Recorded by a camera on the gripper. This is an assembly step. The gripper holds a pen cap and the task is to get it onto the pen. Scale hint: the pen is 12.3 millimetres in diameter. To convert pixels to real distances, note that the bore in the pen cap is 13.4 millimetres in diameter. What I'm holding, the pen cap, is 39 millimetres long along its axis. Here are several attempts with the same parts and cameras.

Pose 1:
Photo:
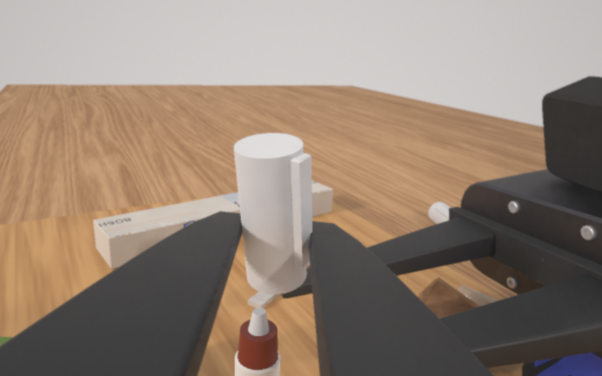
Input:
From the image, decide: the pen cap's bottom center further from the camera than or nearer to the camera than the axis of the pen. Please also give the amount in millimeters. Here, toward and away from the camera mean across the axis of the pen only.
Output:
further, 0.3 mm

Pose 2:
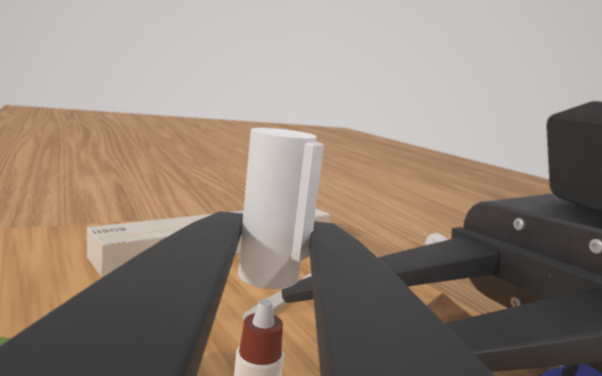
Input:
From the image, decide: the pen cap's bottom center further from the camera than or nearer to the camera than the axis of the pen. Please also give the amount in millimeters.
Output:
0.0 mm

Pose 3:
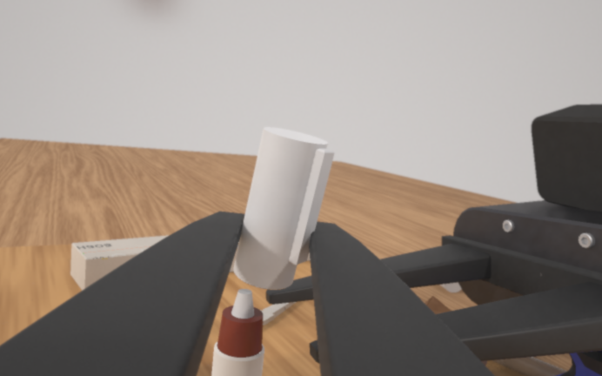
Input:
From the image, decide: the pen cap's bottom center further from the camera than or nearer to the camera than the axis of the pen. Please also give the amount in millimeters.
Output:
further, 3.4 mm

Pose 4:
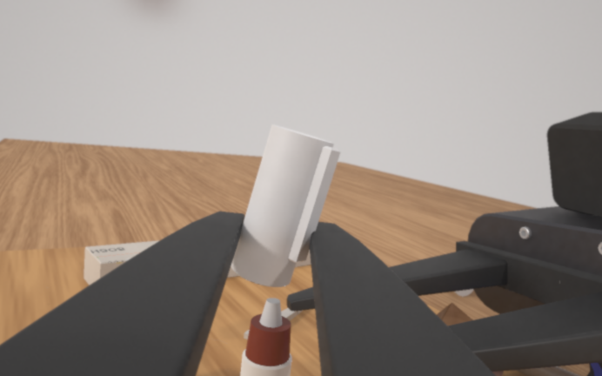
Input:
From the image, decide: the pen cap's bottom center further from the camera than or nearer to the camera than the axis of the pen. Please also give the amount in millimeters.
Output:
further, 1.6 mm

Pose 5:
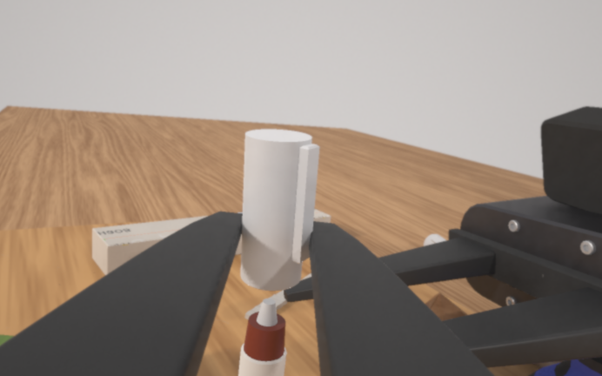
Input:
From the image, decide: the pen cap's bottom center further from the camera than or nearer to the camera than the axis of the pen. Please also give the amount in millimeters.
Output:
nearer, 4.4 mm

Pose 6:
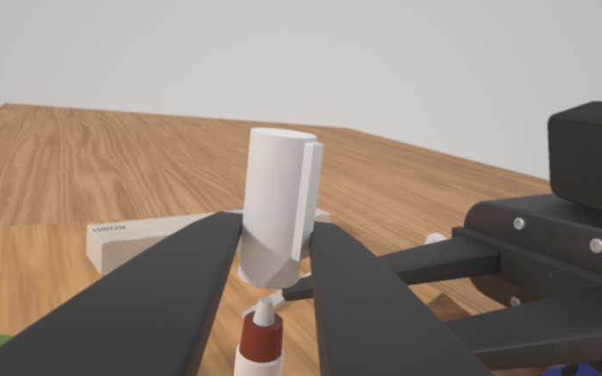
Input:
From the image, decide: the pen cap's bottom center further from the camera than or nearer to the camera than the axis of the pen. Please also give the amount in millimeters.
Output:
0.0 mm

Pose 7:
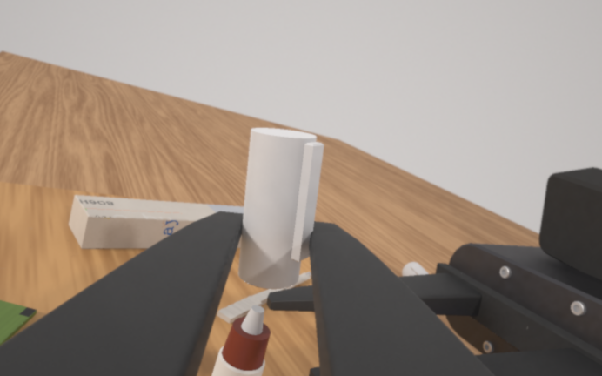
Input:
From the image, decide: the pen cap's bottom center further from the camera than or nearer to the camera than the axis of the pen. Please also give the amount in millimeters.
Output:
further, 0.2 mm

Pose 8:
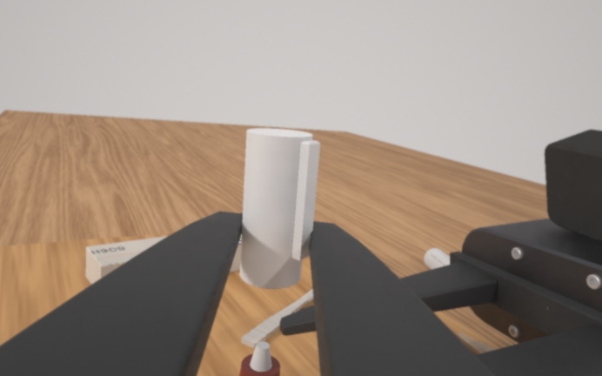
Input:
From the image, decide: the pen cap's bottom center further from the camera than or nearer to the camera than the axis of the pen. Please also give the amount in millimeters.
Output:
further, 2.6 mm
